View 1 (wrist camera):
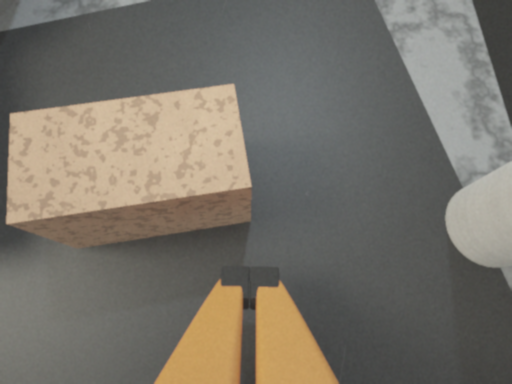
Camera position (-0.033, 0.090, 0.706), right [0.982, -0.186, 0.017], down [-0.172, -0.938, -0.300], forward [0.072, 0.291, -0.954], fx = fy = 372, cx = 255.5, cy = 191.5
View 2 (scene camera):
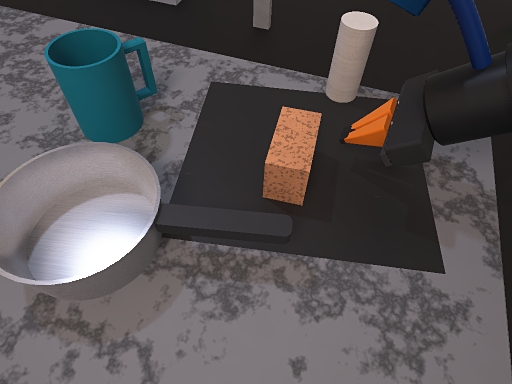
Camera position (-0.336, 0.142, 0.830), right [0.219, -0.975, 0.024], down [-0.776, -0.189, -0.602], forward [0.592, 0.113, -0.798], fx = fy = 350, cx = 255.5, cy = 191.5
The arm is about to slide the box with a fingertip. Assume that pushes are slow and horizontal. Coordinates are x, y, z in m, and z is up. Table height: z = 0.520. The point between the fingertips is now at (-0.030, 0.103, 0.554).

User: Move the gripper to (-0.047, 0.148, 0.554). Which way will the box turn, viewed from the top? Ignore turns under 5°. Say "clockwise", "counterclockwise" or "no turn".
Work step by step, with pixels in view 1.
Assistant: The push goes from (250, 272) to (193, 176).
In view 1, it goes mostly up.
The center of mass is at (147, 174). Projected to the push's height, it's at (143, 170).
The push's line passes right of the center of mass.
Pushing up, right of the center of mass, turns it counterclockwise.
Answer: counterclockwise
